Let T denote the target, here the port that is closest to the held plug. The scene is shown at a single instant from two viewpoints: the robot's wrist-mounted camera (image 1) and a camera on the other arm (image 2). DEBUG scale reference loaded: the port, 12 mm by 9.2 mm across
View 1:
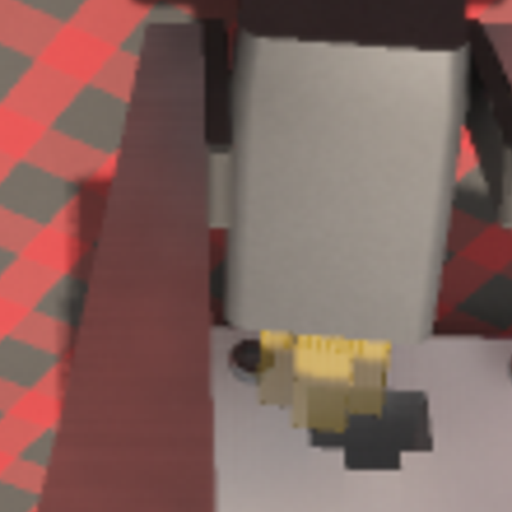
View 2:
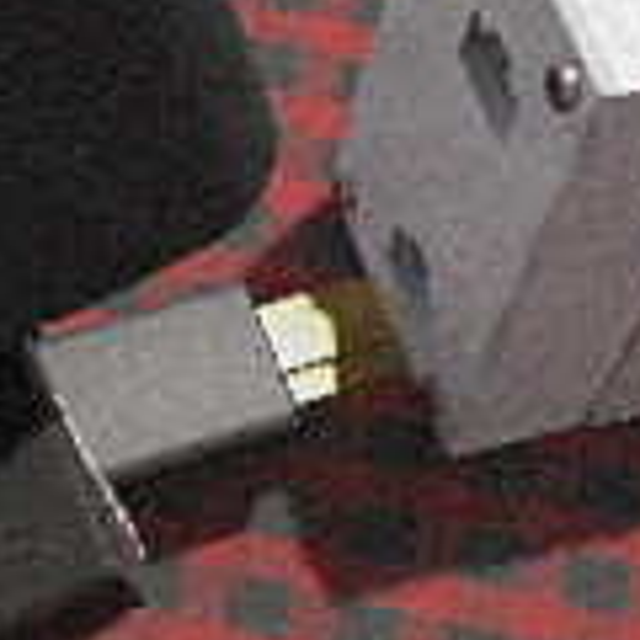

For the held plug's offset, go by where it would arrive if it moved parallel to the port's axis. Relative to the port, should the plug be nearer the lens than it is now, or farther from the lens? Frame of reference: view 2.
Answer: Farther
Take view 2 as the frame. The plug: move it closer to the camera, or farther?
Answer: Farther
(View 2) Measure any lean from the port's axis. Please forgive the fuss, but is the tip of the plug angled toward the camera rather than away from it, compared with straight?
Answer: No
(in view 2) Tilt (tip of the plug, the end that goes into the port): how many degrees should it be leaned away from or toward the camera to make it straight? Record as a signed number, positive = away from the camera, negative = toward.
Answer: -2°
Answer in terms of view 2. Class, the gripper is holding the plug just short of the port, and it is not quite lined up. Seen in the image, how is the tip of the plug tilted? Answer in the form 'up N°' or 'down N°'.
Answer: up 3°
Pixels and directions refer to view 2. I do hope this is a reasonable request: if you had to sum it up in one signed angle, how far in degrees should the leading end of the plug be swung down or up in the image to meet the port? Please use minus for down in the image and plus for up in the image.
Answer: -3°
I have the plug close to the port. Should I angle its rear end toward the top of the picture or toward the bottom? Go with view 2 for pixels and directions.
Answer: Top
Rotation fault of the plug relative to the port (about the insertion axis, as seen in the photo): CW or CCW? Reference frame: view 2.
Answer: CW
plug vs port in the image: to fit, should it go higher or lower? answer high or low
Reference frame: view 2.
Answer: high
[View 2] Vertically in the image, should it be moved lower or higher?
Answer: Higher
